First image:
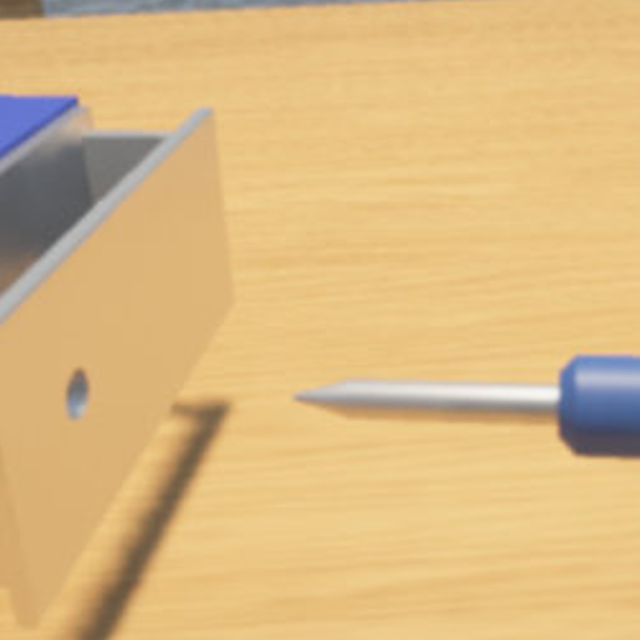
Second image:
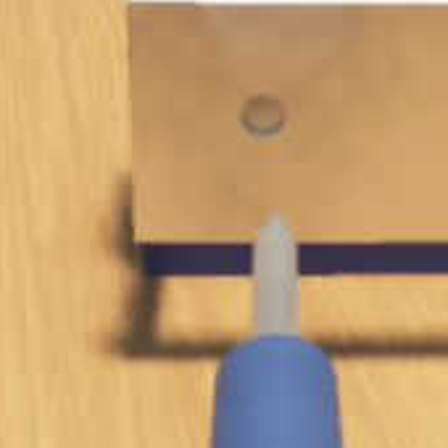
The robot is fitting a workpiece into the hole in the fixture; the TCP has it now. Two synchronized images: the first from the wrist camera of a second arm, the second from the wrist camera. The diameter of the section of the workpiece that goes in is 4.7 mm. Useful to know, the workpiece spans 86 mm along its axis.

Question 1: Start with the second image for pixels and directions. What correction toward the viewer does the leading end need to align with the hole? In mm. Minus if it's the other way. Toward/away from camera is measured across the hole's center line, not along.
0
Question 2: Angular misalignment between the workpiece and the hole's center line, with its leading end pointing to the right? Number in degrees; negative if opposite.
0
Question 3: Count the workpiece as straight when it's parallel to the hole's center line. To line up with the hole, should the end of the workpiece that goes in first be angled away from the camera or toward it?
toward
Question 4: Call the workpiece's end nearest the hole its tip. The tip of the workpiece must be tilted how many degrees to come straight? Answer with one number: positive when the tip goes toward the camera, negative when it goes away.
+2°
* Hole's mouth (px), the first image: (77, 394)
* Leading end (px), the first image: (292, 397)
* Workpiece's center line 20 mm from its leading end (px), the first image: (465, 402)
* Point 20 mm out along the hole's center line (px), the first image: (240, 403)
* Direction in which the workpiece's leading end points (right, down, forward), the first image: [-0.99, 0.00, 0.16]
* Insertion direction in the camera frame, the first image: [-0.99, -0.03, 0.15]
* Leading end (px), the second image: (274, 214)
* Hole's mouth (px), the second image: (263, 116)
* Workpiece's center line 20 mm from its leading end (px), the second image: (275, 312)
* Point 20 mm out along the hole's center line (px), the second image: (262, 191)
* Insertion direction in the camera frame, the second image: [-0.03, -0.33, 0.94]
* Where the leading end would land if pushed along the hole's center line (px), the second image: (273, 113)
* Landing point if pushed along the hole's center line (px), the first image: (82, 385)
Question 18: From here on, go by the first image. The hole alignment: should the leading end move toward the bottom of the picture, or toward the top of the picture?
Down
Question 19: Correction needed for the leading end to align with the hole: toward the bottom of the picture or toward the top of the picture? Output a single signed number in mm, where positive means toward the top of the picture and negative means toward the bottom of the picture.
-1
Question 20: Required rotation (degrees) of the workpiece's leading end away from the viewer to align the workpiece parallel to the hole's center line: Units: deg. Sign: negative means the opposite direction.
-1
